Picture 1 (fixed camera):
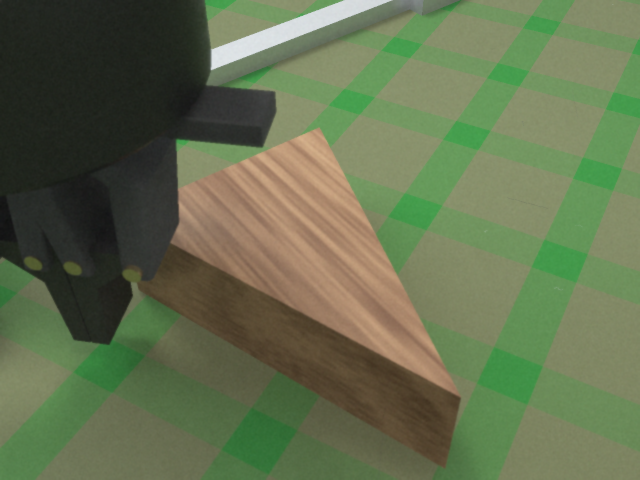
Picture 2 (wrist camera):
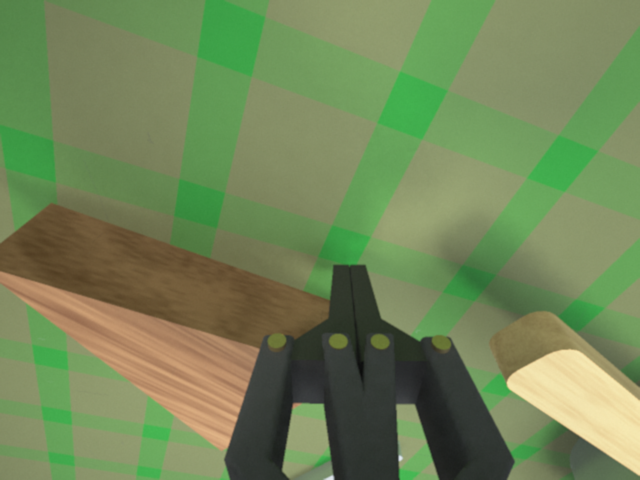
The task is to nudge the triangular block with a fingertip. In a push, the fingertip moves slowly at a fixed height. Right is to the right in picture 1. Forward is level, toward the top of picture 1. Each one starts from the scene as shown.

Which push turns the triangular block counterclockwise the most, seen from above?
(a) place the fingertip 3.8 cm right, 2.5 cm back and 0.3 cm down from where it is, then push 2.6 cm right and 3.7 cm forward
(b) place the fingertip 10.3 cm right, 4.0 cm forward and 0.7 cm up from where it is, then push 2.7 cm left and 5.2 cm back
(a)

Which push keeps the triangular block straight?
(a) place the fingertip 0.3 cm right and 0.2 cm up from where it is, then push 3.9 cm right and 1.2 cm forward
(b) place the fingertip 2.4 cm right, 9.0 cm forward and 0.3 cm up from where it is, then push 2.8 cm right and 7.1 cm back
(b)

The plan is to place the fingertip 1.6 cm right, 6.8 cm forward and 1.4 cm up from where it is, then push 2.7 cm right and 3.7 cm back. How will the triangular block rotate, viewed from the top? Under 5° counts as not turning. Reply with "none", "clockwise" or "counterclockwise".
none

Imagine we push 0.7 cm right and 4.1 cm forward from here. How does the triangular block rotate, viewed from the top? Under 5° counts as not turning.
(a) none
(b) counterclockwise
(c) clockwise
c

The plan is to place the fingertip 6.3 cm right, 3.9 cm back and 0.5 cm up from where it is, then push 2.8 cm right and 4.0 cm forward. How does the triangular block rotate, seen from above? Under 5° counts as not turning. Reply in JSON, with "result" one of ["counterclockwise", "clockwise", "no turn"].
{"result": "counterclockwise"}

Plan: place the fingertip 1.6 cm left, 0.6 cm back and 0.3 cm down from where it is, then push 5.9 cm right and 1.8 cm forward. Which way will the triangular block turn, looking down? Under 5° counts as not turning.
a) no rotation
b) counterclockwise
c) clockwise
c
